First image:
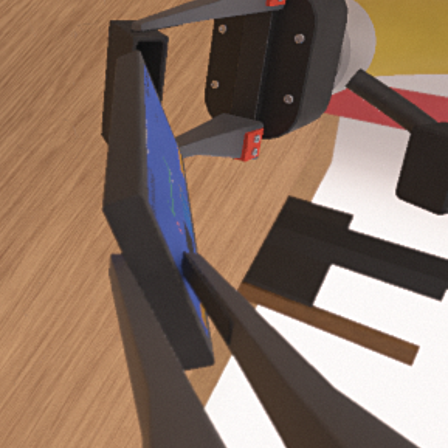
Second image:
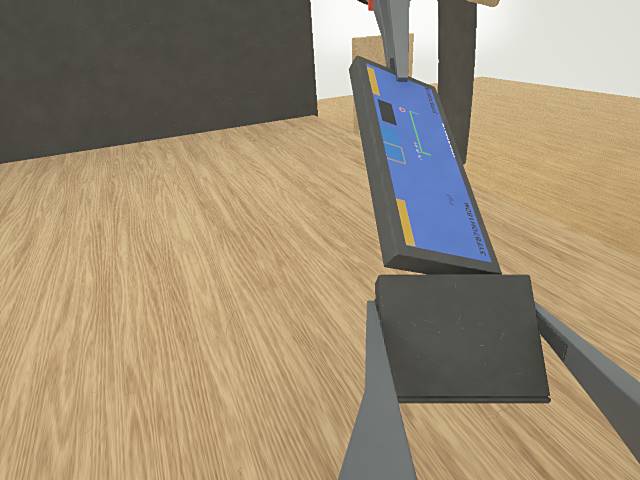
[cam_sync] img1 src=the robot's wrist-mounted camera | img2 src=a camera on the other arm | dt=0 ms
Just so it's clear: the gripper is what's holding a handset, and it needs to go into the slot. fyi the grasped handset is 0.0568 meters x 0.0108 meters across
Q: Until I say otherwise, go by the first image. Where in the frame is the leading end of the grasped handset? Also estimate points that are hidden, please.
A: (150, 110)
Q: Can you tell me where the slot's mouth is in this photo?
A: (144, 105)
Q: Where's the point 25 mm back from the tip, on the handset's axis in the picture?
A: (151, 132)
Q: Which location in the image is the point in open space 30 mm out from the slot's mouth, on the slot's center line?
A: (164, 125)
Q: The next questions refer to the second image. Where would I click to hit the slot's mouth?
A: (449, 279)
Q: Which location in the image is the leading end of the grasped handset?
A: (445, 270)
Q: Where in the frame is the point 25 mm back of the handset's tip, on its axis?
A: (432, 222)
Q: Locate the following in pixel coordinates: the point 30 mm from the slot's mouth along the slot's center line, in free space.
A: (442, 213)
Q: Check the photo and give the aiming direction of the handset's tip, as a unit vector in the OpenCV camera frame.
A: [0.08, 0.84, -0.54]
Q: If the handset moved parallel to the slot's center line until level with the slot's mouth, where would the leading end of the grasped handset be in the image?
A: (446, 277)
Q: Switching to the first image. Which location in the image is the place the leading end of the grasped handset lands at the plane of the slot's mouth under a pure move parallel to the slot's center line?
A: (148, 108)
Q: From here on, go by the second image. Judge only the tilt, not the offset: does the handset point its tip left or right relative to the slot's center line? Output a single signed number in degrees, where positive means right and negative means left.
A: 9
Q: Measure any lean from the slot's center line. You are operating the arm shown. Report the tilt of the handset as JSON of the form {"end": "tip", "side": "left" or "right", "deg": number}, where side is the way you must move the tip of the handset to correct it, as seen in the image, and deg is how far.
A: {"end": "tip", "side": "left", "deg": 9}
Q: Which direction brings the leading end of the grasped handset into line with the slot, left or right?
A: right
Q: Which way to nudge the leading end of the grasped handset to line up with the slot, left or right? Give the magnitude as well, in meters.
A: 0.001 m right
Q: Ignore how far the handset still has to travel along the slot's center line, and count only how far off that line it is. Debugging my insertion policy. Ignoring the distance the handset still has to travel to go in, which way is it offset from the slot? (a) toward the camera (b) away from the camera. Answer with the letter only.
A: a
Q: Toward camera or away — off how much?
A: 2 mm toward the camera.
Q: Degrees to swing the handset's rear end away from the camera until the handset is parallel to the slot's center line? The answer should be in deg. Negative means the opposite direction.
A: -12
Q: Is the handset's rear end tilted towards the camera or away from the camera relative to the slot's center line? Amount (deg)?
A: 12 degrees away
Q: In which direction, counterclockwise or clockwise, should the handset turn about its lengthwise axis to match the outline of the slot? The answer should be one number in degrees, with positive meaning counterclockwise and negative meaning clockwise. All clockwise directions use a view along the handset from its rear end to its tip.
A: -26
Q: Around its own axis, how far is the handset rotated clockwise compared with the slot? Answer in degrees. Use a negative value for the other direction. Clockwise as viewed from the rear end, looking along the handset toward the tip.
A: -26
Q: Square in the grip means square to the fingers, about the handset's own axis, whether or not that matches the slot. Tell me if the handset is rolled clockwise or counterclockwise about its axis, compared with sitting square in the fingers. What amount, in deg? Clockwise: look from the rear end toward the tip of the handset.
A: 27 degrees counterclockwise
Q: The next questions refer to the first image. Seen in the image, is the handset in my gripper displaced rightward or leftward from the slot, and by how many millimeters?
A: Rightward, 2 mm
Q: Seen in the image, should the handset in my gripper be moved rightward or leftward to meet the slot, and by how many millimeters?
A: Leftward, 2 mm
